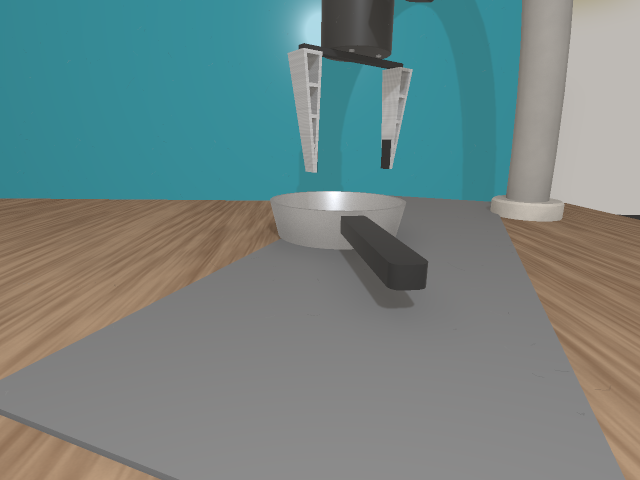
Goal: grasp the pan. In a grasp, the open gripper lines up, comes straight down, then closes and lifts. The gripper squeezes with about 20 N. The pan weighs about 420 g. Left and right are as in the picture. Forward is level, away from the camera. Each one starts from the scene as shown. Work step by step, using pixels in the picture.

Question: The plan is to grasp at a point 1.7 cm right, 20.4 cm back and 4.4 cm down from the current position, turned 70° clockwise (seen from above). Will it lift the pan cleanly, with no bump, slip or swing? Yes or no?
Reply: Open fingertips: (334, 267) and (517, 307)
Their height above the table: 2.2 cm
Way in: clear.
The fingers overlap it by 1.0 cm from their tips.
They only catch its edge, so the first finger pushes it aside.
Answer: No

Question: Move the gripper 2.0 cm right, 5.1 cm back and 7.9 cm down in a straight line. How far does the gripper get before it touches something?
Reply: Path of the gripper's tip: (351, 170) to (375, 259)
Height above the table: 6.6 cm to -1.3 cm
After 3.7 cm, a finger hits the pan at (398, 199).
Answer: About 3.7 cm
